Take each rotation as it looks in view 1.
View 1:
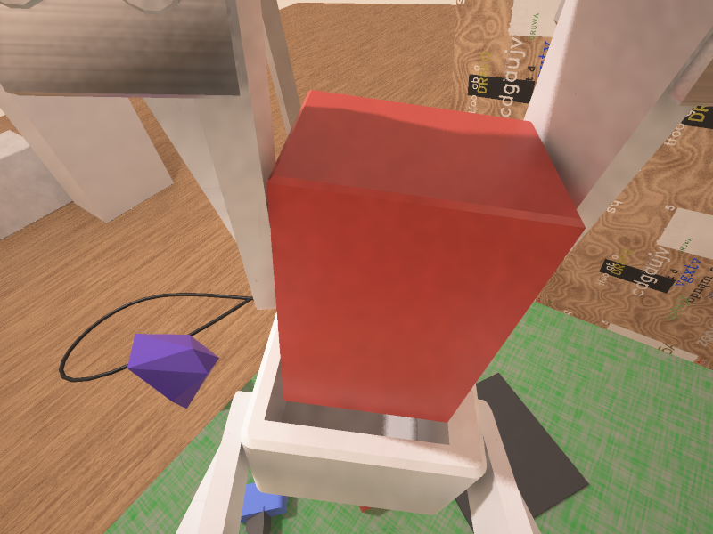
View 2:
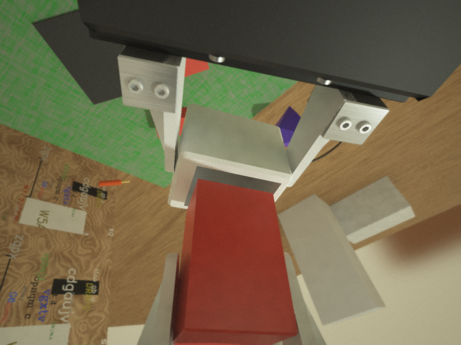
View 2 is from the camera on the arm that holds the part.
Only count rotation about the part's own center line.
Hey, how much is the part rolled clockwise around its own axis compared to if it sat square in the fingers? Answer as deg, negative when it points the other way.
12
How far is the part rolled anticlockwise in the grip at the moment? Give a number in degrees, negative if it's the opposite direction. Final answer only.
-12
